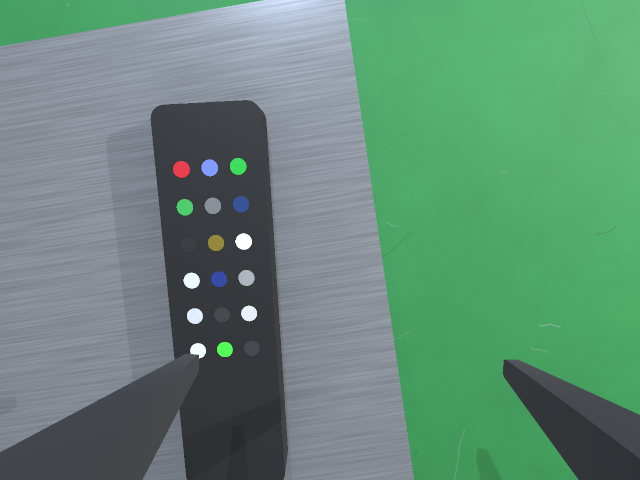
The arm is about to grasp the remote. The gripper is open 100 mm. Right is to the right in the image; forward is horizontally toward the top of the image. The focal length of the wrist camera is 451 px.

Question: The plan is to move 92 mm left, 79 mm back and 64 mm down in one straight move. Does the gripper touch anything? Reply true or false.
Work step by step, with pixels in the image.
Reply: Path of the gripper's tip: (350, 364) to (155, 464)
Height above the table: 69 mm to 5 mm
After 115 mm, a finger hits the remote at (284, 464).
Answer: true
